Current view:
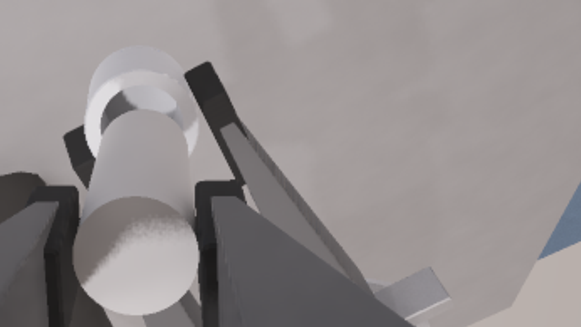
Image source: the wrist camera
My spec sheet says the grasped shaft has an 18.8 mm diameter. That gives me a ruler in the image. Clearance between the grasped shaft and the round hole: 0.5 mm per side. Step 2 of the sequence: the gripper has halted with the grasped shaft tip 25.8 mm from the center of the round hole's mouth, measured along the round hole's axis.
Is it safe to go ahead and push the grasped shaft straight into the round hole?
No. Tilt the grasped shaft's back end 2 degrees right, pivoting on its tip. Then push it straight in.

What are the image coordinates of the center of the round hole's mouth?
(142, 126)

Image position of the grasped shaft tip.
(143, 153)

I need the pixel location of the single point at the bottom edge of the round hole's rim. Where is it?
(142, 166)

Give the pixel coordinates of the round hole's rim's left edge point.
(100, 126)

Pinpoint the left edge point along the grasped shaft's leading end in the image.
(99, 152)

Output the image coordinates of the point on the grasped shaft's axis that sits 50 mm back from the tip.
(138, 226)

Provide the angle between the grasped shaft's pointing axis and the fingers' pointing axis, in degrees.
0 degrees

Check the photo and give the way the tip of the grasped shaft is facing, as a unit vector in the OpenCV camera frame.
[0.01, -0.30, 0.95]

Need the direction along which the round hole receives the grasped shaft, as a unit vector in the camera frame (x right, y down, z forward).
[-0.02, -0.32, 0.95]

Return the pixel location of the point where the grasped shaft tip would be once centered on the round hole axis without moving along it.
(144, 155)

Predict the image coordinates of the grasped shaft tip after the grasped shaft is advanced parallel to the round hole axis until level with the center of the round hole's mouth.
(141, 124)

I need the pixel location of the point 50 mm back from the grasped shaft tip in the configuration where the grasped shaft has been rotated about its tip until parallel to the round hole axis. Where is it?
(150, 232)
